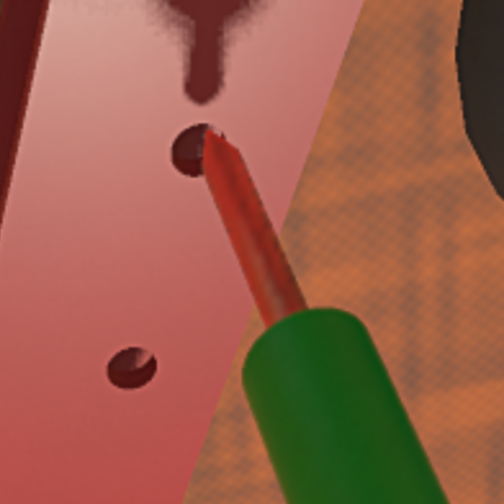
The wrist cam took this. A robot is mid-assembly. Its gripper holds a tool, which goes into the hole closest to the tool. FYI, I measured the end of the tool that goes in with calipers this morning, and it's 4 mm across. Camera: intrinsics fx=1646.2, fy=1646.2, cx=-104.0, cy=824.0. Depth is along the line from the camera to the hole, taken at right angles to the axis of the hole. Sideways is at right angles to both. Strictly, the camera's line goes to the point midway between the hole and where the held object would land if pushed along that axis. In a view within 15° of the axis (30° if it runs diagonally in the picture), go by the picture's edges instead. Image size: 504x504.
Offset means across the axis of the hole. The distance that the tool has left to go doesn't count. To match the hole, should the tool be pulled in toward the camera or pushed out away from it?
Pushed out
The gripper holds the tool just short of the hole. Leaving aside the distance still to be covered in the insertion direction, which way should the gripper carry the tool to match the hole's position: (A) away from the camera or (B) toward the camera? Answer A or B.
A
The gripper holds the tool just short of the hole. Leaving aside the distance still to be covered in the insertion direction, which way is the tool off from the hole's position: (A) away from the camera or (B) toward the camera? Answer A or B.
B
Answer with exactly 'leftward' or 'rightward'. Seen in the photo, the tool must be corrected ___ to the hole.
leftward
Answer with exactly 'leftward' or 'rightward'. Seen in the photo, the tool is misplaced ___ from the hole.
rightward
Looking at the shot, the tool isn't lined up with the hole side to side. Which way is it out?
Right
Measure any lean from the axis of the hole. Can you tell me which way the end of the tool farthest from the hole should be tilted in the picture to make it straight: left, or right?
Left
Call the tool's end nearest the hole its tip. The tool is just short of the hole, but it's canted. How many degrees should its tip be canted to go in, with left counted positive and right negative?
-4°
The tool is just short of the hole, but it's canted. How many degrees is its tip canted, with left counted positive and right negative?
+4°
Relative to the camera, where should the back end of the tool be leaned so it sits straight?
Toward the camera
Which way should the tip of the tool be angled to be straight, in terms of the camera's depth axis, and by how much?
Away from the camera, 2°
